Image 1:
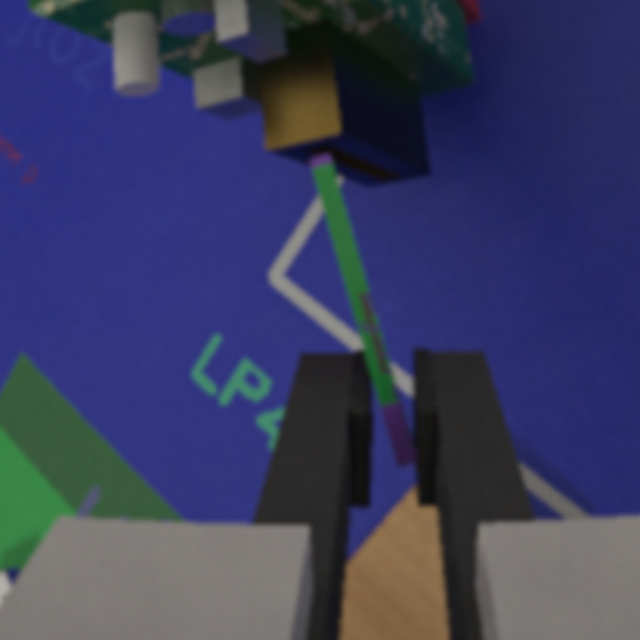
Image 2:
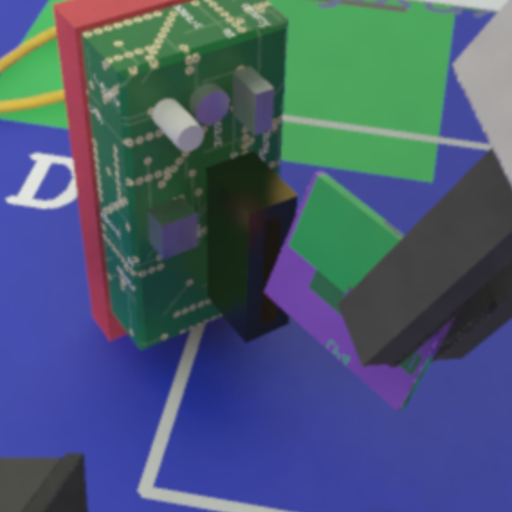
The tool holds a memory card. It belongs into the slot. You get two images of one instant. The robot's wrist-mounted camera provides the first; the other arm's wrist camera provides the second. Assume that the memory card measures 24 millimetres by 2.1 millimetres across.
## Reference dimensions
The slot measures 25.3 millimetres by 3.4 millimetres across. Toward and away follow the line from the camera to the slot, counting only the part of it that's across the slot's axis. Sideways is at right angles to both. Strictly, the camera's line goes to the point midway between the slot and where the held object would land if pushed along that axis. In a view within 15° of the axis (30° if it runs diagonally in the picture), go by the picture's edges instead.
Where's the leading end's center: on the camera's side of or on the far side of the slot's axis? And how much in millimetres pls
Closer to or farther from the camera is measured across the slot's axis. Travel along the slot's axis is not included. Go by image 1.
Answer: Camera's side, 12 mm
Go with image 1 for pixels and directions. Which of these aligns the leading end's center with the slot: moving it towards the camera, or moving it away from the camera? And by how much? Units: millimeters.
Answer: Away, 12 mm
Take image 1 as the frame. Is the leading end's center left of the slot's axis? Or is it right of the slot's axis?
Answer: Left
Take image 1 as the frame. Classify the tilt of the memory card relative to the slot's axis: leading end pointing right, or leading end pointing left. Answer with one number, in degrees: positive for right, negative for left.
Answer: -9
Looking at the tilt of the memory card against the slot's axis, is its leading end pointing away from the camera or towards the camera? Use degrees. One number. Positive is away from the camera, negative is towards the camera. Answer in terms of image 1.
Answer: 0
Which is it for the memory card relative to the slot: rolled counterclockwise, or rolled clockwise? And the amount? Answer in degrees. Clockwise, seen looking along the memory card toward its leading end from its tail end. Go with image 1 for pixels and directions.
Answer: Clockwise, 21 deg
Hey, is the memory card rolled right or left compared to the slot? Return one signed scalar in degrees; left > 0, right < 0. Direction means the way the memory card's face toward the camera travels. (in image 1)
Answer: -21
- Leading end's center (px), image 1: (327, 180)
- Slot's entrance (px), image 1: (357, 164)
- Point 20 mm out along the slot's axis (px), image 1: (376, 320)
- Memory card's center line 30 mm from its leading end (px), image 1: (401, 436)
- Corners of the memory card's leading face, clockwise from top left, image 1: (309, 158), (329, 153), (342, 197), (326, 202)
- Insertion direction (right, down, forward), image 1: [-0.12, -0.98, 0.14]
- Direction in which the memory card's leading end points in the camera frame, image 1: [-0.28, -0.95, 0.15]
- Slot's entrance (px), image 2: (270, 273)
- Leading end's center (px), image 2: (291, 233)
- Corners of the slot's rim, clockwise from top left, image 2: (264, 222), (281, 215), (275, 319), (260, 325)
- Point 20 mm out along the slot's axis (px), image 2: (336, 346)
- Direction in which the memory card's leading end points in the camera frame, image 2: [-0.66, -0.60, 0.45]
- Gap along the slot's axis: 4 mm
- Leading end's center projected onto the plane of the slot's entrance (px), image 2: (278, 218)
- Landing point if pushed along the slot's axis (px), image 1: (323, 145)
